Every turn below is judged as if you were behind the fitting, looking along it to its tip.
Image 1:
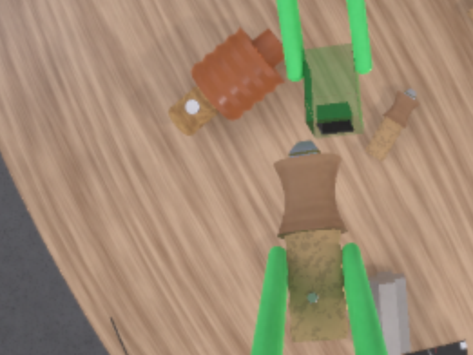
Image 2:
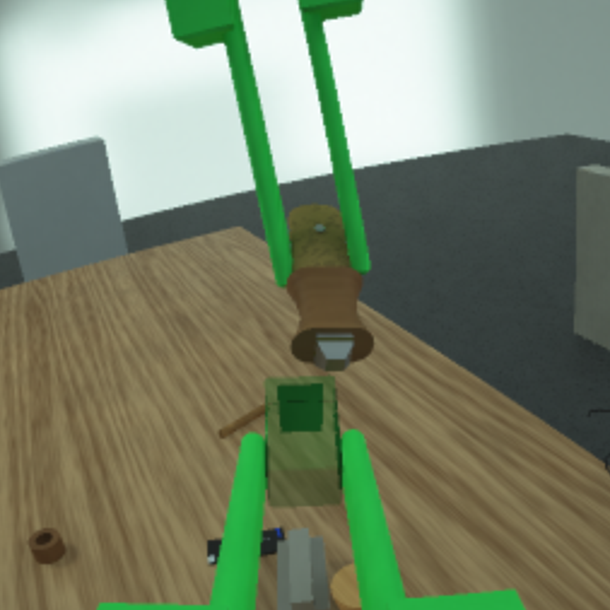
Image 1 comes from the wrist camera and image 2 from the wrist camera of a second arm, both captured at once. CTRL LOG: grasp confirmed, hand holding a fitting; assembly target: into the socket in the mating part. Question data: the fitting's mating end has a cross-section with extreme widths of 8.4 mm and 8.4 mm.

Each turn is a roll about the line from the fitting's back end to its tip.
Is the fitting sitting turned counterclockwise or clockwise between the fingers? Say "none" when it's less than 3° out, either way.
Counterclockwise
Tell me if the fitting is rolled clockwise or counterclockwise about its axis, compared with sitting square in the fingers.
Counterclockwise
